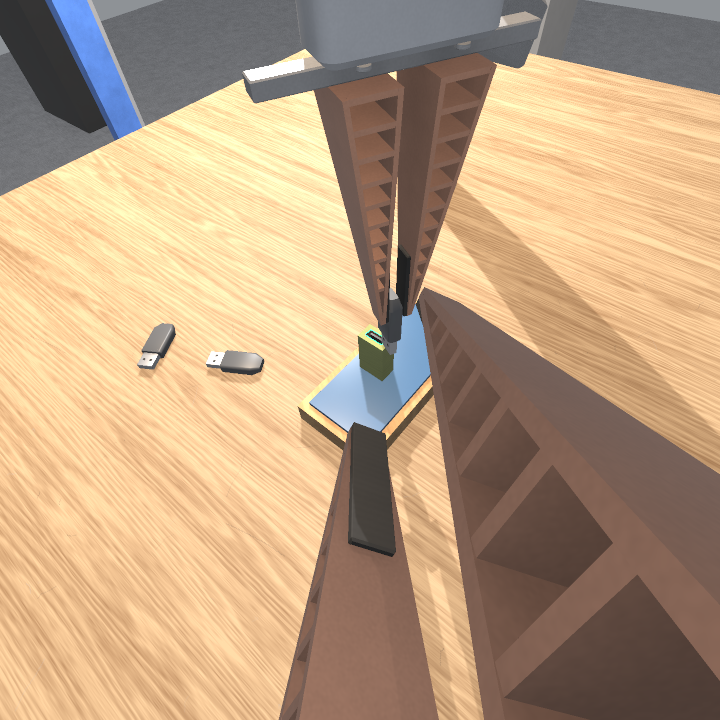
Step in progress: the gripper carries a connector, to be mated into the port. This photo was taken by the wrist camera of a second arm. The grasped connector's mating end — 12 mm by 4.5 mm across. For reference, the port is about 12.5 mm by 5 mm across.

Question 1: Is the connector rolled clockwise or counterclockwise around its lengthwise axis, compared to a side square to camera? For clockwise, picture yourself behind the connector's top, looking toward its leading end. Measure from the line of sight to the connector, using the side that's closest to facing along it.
counterclockwise
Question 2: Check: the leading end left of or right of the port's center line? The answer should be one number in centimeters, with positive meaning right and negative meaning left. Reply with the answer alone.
0.79
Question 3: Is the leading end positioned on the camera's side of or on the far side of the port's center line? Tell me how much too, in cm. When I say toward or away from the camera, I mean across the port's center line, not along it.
camera's side, 0.95 cm
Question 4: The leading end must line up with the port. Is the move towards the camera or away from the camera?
away
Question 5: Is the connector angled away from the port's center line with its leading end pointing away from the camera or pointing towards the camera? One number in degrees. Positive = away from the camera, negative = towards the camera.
-6
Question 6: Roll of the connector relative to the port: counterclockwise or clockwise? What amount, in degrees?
clockwise, 27 degrees
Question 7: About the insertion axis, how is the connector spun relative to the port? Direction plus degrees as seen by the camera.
CW 27°
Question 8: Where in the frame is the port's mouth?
(376, 337)
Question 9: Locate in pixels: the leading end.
(388, 347)
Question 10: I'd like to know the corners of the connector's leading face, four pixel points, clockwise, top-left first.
(381, 342), (387, 340), (396, 353), (389, 355)
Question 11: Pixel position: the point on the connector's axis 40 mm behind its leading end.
(390, 295)
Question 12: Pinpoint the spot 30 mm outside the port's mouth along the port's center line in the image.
(375, 303)
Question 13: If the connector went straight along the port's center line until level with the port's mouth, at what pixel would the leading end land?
(388, 349)
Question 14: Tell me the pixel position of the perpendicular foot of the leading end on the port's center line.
(376, 335)
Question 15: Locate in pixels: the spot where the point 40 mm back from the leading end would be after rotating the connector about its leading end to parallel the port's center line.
(390, 301)
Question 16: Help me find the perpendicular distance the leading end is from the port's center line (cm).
1.23 cm
